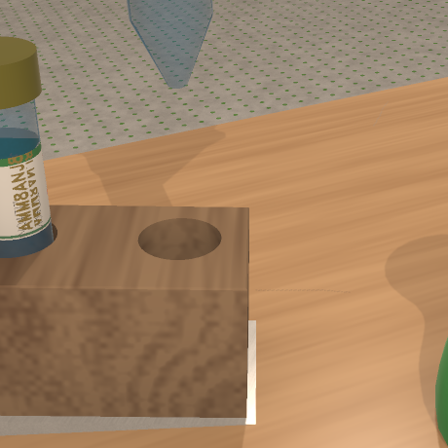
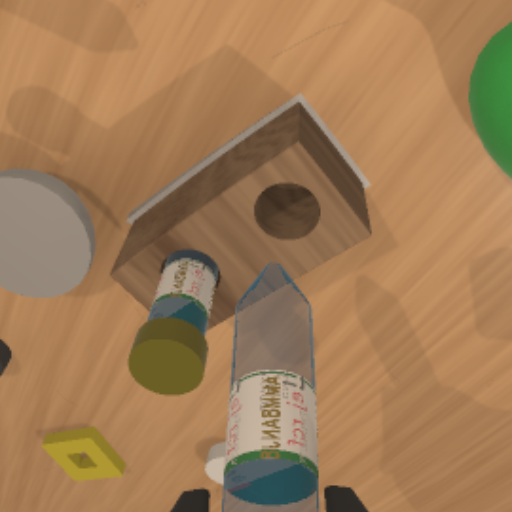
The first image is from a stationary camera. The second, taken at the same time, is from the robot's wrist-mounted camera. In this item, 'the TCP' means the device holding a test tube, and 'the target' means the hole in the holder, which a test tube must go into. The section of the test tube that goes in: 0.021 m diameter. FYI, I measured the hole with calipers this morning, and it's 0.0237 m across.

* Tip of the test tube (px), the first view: [177, 84]
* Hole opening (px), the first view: [179, 238]
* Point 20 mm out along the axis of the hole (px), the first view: [177, 174]
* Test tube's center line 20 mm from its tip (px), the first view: [170, 10]
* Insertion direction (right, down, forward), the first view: [-0.02, 0.85, 0.53]
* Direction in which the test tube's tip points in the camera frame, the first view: [0.02, 0.78, 0.62]
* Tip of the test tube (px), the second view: [274, 269]
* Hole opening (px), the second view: [287, 212]
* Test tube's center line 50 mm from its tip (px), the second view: [272, 405]
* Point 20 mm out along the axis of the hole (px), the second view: [285, 240]
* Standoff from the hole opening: 43.8 mm
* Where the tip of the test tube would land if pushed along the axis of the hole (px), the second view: [279, 201]
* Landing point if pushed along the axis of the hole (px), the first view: [183, 229]
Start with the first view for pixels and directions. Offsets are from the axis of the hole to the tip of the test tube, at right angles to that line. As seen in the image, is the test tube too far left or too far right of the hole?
Too far right
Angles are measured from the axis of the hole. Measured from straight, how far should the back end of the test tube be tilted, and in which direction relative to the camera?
6°, away from the camera
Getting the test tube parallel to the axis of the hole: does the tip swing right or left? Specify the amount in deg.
Left, 3 degrees
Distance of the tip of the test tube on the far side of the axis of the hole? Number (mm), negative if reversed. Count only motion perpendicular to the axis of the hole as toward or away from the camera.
+5.1
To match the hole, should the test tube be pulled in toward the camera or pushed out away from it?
Pulled in
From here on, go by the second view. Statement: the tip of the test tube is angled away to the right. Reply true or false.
false
